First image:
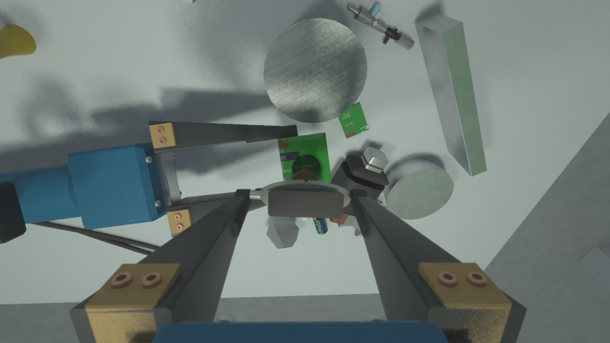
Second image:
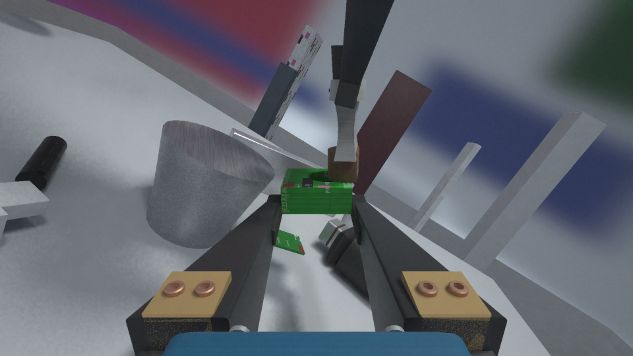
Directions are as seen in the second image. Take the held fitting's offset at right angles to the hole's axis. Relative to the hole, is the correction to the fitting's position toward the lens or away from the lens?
Away from the lens

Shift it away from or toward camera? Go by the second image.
Away

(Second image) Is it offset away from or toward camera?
Toward

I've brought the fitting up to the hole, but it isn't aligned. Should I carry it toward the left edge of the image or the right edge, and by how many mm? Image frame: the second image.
The left edge, 11 mm
